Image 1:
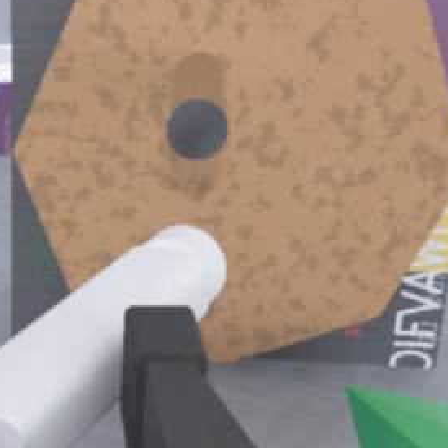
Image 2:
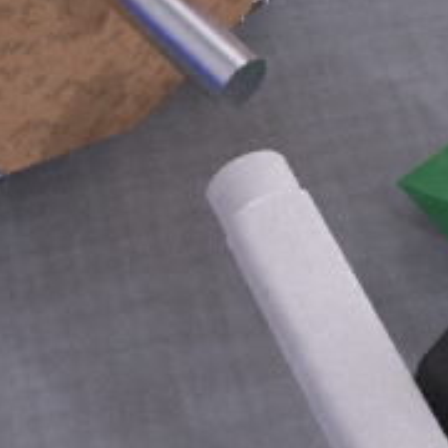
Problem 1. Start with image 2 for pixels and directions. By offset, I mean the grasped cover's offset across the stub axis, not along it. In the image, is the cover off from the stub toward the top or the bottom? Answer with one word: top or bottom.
bottom
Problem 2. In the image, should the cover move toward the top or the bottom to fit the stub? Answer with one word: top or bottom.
top
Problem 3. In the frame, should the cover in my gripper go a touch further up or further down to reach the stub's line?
up
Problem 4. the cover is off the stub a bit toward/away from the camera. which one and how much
away, 19.0 mm
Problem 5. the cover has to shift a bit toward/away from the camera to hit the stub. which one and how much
toward, 19.0 mm
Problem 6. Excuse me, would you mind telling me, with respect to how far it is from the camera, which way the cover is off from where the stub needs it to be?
Too far from the camera
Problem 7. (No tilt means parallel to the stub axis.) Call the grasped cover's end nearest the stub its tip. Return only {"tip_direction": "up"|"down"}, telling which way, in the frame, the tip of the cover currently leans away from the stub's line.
{"tip_direction": "up"}
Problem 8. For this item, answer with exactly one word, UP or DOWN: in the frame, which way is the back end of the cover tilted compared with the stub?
DOWN
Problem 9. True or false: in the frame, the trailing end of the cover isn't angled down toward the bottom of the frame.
False
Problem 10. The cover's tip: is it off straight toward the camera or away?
Away, by 10°.
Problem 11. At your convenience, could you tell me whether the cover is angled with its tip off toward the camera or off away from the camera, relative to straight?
Away
